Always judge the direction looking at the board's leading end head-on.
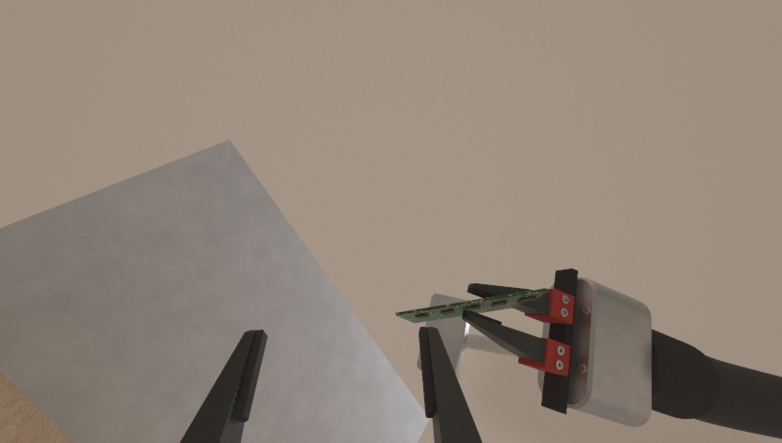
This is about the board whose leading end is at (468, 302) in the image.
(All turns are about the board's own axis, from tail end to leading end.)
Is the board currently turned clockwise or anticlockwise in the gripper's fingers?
Anticlockwise
